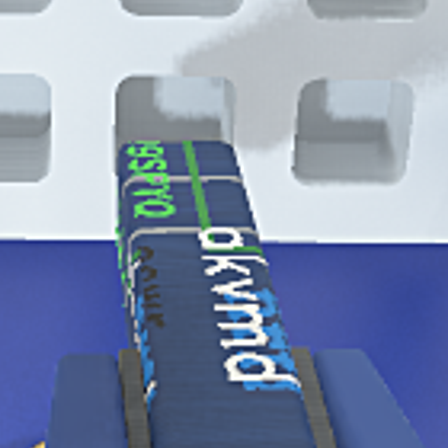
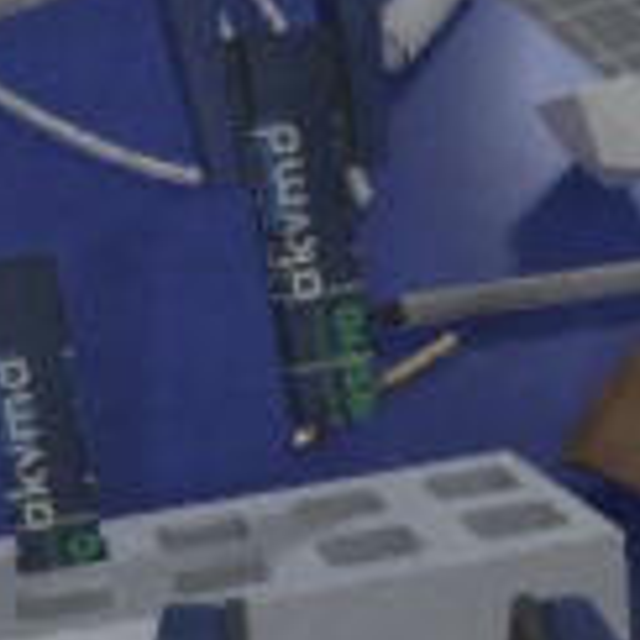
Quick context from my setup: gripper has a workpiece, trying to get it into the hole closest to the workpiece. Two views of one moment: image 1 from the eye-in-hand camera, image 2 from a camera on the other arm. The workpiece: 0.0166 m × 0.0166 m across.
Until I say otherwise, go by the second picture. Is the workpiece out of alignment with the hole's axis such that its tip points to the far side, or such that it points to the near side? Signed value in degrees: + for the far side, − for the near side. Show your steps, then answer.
If it were straight, the workpiece would be seen about 77° from end-on
It's seen about 77° from end-on
Its tail end leans 77 - 77 = 0°
So: 0
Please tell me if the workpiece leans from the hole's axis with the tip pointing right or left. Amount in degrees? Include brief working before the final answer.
Tip at (332, 412)
50 mm back along its center line: (294, 164)
If it were straight, that would be at (299, 163)
The difference has a component of 4.4 px left
At about 5.14 px/mm, that's 4.4 / 5.14 = 0.9 mm
Its tail end leans asin(0.9 / 50) = 1° that way, so its tip points right
So: 1° right
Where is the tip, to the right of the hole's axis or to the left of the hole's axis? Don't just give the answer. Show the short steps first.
Tip at (332, 412), hole at (337, 506)
Gap along the axis ≈ 19.5 mm
Pushed straight in, it lands at (343, 505)
Its miss has a component of 6.0 px right
Scale that way ≈ 4.91 px/mm
Offset = 6.0 / 4.91 = 1.2 mm
So: Right
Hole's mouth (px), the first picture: (174, 131)
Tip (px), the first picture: (174, 193)
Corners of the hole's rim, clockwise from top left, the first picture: (116, 74), (237, 77), (229, 185), (112, 183)
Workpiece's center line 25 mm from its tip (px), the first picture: (192, 284)
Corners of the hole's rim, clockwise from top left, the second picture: (285, 503), (371, 487), (393, 510), (301, 527)
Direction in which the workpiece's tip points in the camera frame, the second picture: [0.16, 0.96, 0.25]
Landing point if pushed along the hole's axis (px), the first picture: (165, 134)
